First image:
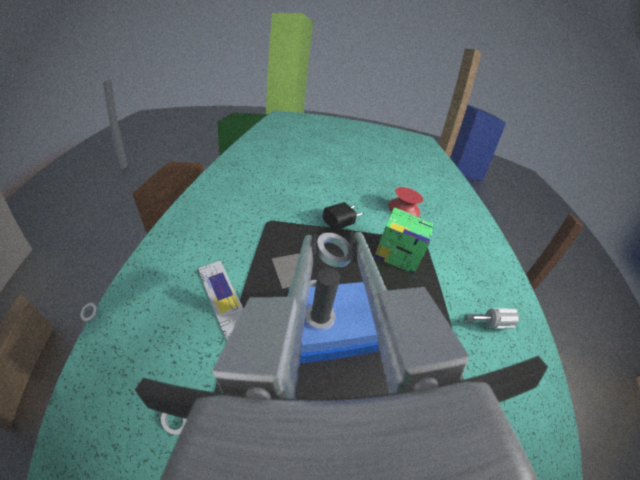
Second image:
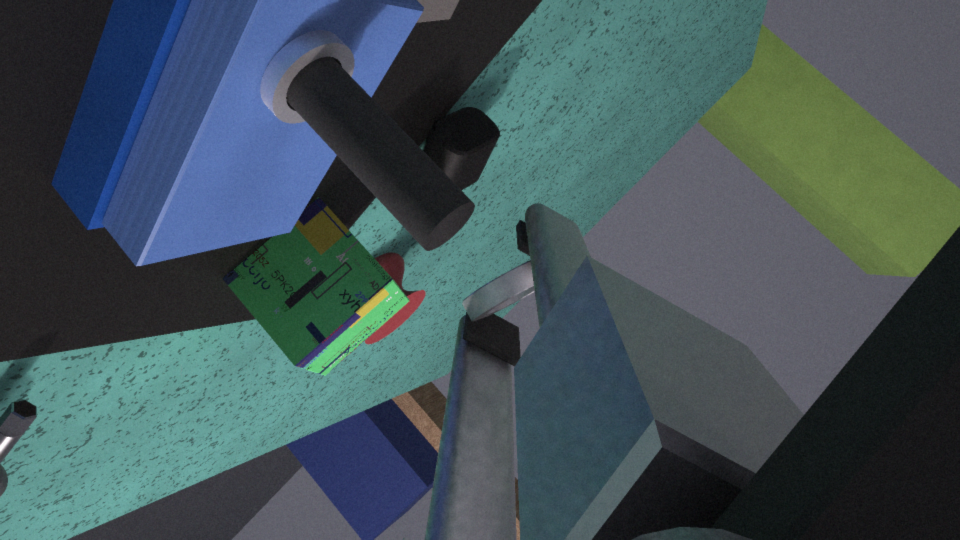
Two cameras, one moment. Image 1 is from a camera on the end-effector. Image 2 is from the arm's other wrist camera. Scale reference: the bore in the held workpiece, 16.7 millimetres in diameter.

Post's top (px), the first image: [328, 276]
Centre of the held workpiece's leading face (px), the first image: [332, 252]
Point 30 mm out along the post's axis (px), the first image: [335, 243]
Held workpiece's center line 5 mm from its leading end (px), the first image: [335, 246]
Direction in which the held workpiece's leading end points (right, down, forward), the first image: [-0.37, 0.68, 0.63]
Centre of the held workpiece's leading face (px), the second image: [507, 277]
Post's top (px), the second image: [449, 226]
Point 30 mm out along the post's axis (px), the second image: [539, 321]
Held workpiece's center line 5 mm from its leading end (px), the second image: [518, 296]
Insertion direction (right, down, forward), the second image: [-0.67, -0.71, 0.21]
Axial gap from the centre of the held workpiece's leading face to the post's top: 16.9 mm
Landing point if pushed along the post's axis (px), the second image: [459, 227]
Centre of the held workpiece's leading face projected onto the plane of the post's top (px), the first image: [329, 269]
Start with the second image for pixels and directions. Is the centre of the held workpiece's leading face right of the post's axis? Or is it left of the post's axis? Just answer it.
Right
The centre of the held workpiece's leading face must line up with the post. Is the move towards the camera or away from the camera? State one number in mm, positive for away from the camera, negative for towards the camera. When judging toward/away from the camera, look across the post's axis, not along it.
-5.7
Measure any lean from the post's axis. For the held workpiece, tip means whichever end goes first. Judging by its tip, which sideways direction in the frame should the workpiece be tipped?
Left
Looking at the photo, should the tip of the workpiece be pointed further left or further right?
It should be pointed further left.
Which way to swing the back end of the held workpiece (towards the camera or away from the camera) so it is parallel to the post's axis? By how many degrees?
Towards, 4°
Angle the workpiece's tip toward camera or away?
away
